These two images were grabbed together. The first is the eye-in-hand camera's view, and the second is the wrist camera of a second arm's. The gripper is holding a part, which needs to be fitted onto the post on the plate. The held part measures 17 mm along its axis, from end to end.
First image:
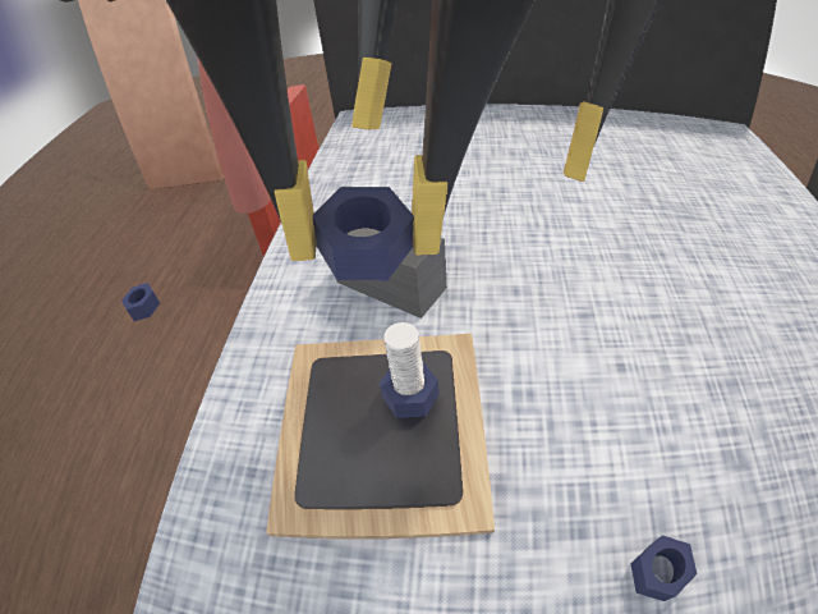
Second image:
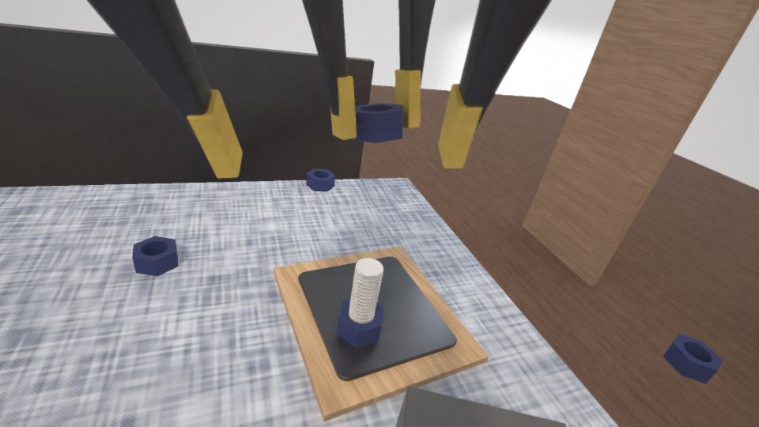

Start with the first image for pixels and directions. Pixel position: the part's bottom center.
[364, 247]

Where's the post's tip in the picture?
[401, 334]

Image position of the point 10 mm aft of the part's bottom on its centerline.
[363, 229]

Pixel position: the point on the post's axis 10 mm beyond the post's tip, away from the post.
[399, 322]

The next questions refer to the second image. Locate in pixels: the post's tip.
[369, 266]

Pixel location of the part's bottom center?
[377, 135]

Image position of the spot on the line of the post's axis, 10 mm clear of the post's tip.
[371, 254]

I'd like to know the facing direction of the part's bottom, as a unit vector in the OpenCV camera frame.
[0.03, 0.90, 0.43]

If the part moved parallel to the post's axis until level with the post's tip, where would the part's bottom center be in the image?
[361, 242]

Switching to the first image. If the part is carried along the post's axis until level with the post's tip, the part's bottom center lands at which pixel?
[390, 376]

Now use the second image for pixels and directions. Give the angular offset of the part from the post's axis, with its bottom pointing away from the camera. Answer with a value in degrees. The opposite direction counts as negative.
-4.9

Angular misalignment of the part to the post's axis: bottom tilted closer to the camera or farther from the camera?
Closer

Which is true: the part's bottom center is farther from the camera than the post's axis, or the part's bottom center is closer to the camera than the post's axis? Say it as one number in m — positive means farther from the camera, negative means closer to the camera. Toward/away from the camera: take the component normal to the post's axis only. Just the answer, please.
0.0266

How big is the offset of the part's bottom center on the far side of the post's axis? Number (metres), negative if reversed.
0.0266

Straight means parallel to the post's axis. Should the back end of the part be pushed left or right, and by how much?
Right, 10.7°

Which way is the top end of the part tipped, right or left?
It's tipped left.

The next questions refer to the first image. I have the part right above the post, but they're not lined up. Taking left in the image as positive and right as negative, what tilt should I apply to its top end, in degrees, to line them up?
5.5°

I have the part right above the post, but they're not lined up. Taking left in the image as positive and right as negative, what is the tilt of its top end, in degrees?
-5.5°

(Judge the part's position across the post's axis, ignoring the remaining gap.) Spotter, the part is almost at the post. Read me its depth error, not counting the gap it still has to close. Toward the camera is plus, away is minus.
+26.3 mm

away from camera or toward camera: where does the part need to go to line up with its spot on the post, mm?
away from camera, 26.3 mm
